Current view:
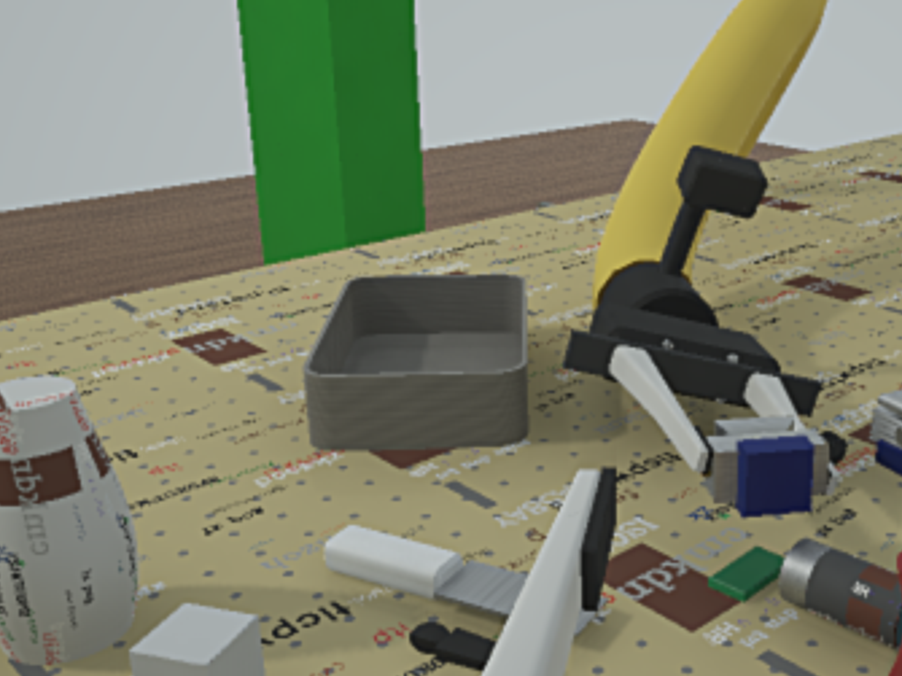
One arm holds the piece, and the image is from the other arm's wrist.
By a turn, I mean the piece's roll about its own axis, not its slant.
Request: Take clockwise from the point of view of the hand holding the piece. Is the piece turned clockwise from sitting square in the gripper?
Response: Yes

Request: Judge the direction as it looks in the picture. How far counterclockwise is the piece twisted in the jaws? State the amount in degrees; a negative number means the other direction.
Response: 15

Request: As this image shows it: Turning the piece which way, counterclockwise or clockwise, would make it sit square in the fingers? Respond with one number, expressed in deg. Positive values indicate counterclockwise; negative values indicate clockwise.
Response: -15

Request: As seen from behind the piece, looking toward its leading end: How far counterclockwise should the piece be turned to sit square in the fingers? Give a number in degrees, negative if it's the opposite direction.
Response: 15
